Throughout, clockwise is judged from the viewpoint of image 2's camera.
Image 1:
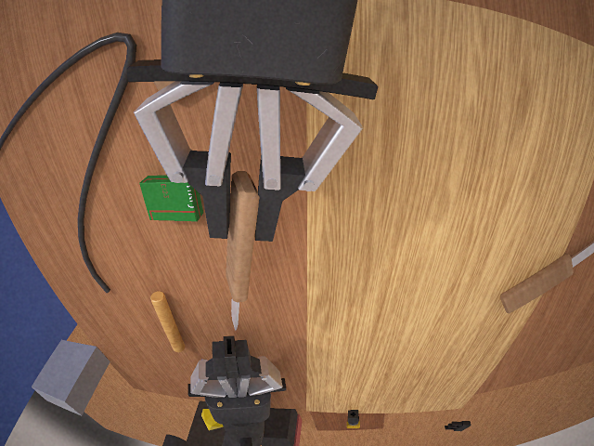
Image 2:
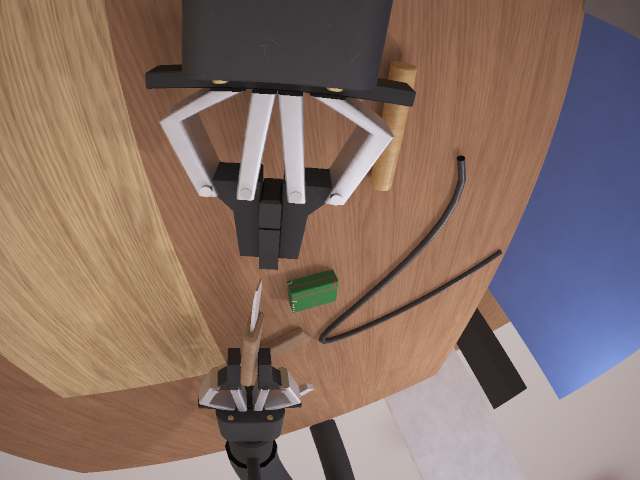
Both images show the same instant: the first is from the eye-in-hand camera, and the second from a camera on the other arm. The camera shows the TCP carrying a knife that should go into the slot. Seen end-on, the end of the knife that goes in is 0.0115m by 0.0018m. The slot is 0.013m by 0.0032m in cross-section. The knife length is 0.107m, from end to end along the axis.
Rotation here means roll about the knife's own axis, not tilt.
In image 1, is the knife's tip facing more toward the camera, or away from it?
Away
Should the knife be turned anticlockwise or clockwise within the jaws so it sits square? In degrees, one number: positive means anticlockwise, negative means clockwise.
+16.1
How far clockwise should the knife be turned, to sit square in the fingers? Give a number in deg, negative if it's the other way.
-16.1
